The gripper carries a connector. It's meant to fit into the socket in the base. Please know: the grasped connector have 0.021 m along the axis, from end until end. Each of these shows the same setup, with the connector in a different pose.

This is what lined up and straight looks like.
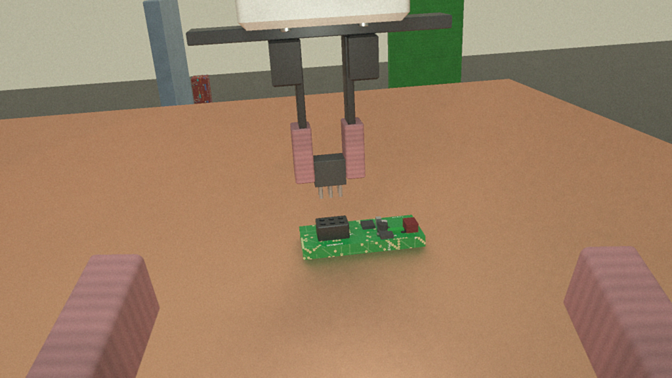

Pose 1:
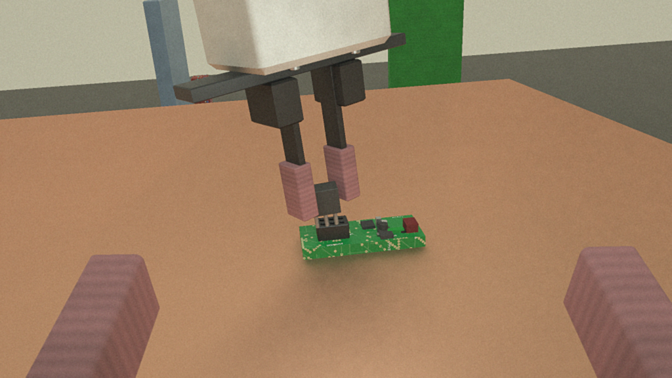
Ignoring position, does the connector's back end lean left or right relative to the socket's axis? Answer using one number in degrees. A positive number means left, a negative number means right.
5
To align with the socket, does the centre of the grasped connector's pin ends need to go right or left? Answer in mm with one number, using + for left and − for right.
-2.8
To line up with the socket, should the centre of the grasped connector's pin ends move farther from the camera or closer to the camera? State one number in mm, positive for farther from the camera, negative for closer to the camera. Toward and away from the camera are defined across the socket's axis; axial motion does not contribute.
4.7
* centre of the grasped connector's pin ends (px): (326, 223)
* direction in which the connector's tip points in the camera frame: [0.14, 0.91, 0.39]

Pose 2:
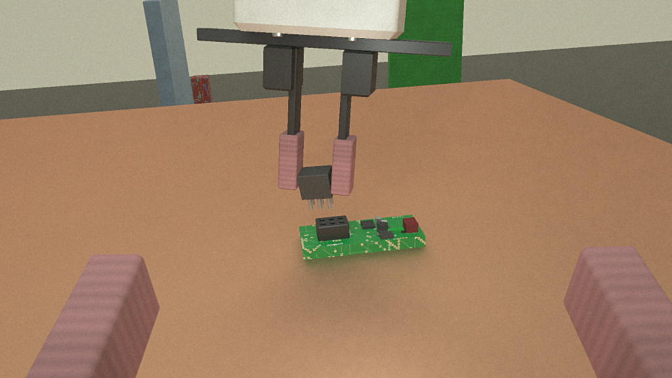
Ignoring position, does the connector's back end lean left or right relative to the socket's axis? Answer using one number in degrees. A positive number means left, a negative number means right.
7
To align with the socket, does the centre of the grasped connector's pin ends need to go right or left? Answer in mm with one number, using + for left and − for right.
-5.0
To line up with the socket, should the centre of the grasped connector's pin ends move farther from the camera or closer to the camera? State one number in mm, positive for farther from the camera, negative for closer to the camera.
0.9
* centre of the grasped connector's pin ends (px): (321, 206)
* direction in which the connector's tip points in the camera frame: [0.16, 0.87, 0.46]

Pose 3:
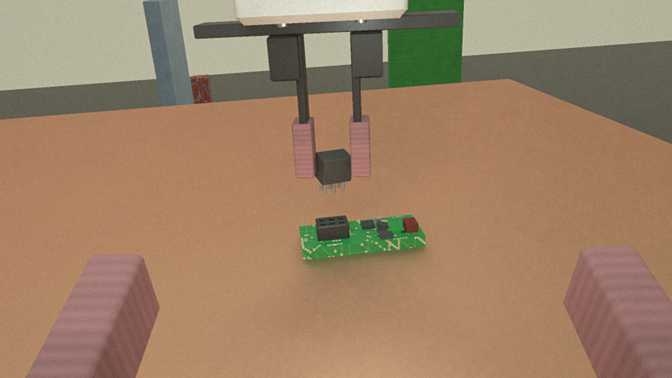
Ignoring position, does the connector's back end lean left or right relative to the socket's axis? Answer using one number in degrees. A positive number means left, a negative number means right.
-7
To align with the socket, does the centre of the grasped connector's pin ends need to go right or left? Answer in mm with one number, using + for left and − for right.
0.8
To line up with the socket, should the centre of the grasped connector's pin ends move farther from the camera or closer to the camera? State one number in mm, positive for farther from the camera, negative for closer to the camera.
-1.7
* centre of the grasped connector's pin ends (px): (331, 190)
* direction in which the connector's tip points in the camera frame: [-0.07, 0.86, 0.50]

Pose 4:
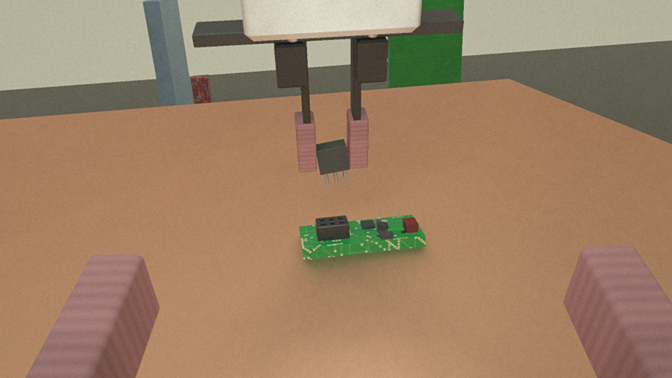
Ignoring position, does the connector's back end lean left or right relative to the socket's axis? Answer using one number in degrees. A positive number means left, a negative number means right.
6
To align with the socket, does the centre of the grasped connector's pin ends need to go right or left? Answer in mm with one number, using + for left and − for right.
3.7
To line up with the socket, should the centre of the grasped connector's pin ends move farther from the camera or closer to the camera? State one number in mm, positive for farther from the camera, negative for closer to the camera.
-12.9
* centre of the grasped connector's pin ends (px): (336, 180)
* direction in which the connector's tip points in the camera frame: [0.16, 0.89, 0.42]

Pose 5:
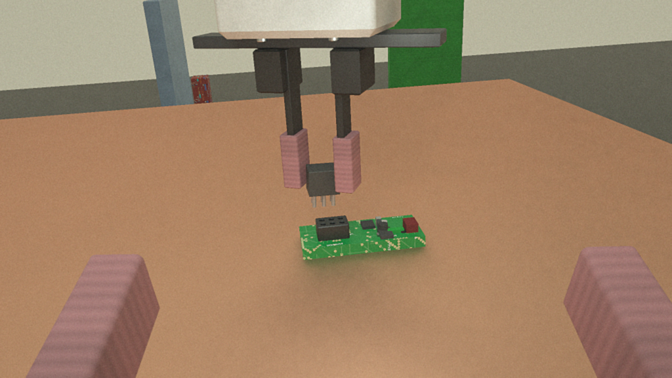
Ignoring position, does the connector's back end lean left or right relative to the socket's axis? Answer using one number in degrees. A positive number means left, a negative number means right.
-3
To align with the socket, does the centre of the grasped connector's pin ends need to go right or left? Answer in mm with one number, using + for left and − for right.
-4.1
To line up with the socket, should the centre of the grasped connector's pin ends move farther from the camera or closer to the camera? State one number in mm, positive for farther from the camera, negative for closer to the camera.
0.5
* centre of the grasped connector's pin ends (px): (323, 203)
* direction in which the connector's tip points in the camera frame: [0.00, 0.90, 0.43]

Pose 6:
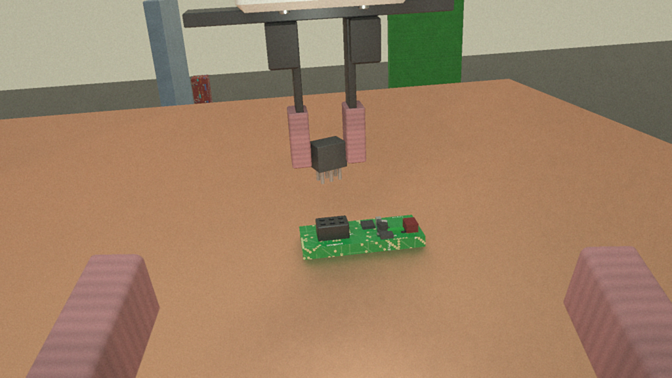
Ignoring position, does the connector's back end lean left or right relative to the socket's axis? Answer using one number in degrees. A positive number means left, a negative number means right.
0
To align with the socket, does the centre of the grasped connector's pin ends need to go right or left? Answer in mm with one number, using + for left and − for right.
-0.1
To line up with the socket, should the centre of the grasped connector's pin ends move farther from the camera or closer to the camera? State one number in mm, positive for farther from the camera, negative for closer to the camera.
-1.8
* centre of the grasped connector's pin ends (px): (329, 179)
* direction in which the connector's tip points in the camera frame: [0.05, 0.91, 0.42]

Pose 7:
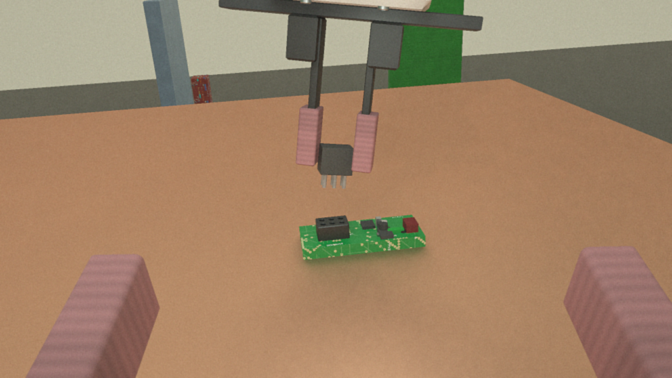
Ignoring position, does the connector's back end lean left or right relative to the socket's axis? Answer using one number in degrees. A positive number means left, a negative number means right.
-8
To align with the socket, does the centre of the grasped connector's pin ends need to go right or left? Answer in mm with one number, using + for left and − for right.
1.7
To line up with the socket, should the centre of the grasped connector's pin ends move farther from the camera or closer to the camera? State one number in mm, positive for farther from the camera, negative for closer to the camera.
5.6
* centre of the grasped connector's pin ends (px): (333, 186)
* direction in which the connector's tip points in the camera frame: [-0.09, 0.96, 0.28]
